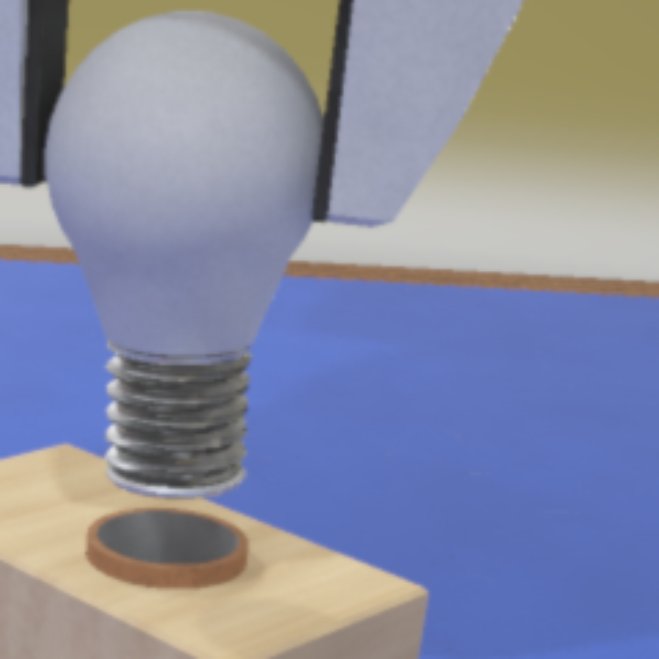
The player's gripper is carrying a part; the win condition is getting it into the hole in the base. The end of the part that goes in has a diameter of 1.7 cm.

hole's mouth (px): (167, 536)
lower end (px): (174, 477)
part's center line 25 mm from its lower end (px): (182, 265)
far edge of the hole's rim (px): (169, 511)
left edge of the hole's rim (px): (96, 531)
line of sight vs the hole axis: 68°
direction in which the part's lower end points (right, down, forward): [-0.01, 0.90, 0.43]
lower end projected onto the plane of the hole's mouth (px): (168, 559)
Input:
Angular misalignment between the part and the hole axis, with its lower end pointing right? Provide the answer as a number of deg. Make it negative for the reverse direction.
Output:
2
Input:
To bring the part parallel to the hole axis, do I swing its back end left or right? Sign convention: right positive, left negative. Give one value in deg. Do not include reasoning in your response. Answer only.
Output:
2
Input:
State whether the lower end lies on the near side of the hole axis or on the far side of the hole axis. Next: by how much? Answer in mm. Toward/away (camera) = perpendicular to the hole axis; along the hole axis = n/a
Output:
7.3 mm to the near side
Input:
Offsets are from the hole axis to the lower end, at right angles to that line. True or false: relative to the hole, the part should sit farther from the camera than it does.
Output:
True
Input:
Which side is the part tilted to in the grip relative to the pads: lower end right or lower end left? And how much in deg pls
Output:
3° right
